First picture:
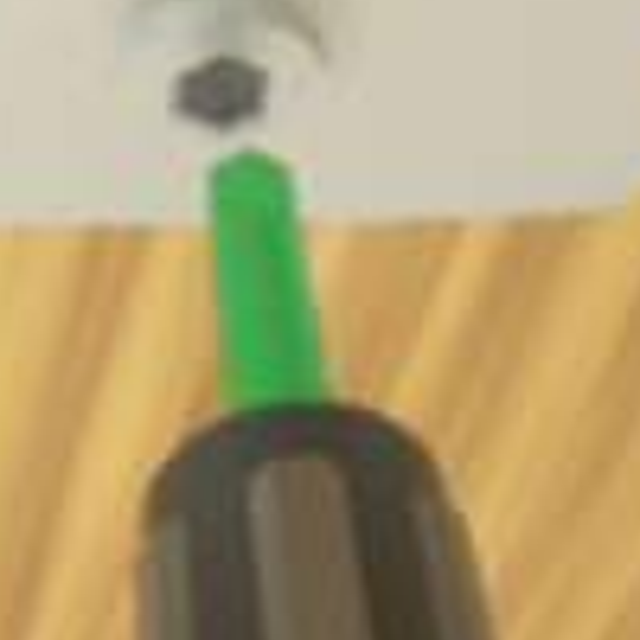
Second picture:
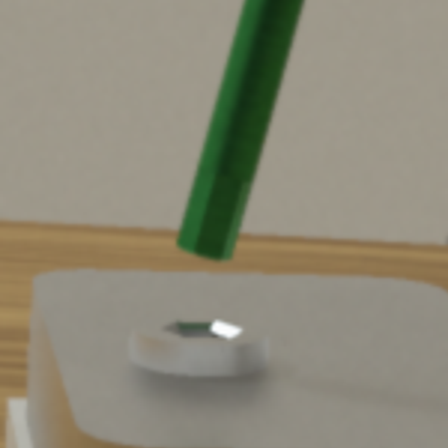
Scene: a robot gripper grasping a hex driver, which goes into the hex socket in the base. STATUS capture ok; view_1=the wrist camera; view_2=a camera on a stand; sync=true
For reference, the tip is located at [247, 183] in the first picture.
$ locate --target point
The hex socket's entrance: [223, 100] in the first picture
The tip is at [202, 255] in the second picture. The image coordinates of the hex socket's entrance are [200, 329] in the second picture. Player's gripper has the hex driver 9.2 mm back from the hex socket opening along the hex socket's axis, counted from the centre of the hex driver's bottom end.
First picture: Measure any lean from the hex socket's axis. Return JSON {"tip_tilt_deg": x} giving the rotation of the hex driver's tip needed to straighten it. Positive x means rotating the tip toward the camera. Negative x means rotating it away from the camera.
{"tip_tilt_deg": 14}
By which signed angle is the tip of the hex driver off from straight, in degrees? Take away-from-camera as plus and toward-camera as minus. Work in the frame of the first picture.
+14°
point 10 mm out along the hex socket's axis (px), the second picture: [204, 246]
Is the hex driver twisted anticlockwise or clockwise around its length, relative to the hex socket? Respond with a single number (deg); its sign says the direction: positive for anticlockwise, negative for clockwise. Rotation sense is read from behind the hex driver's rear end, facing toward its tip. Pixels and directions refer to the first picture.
1
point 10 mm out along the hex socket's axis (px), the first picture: [233, 188]
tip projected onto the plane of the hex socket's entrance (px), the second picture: [199, 331]
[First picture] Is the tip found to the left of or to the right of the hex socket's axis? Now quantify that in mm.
1 mm right
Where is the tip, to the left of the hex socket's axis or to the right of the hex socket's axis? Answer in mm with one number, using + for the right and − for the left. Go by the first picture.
1
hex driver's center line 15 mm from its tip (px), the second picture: [237, 133]
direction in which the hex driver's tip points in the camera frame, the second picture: [-0.27, 0.96, -0.06]
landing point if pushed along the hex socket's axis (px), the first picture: [236, 102]
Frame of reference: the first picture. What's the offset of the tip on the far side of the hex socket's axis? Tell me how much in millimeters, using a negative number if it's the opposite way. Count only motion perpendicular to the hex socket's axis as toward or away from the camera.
0
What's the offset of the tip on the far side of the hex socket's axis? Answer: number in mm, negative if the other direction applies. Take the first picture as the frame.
0
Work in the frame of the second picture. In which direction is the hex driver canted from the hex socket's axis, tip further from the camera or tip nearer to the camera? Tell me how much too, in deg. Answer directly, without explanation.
4° nearer
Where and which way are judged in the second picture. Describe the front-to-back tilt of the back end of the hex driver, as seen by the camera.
Leaning away from the camera
